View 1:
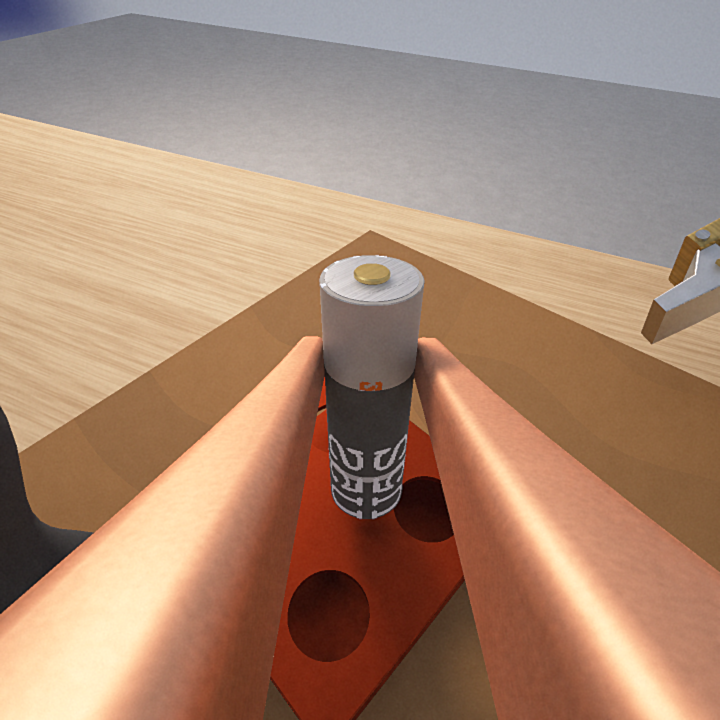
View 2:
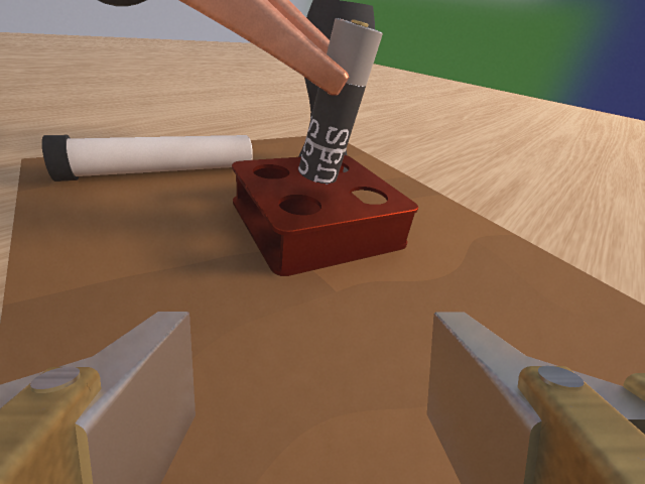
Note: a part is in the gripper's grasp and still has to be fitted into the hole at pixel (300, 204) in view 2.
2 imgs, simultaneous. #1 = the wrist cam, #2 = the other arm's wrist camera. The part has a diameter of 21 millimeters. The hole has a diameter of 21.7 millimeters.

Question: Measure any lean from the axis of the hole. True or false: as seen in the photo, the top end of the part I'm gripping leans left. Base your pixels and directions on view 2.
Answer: False

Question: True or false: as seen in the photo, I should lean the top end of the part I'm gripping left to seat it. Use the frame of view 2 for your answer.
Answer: True

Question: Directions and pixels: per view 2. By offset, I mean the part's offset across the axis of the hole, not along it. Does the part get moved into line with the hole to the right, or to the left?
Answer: left

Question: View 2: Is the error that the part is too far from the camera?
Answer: Yes

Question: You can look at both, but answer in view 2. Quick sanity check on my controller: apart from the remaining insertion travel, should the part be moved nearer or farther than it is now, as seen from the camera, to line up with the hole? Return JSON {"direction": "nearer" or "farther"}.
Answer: {"direction": "nearer"}

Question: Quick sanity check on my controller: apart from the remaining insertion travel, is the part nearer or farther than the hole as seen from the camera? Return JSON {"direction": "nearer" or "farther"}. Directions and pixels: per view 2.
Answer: {"direction": "farther"}
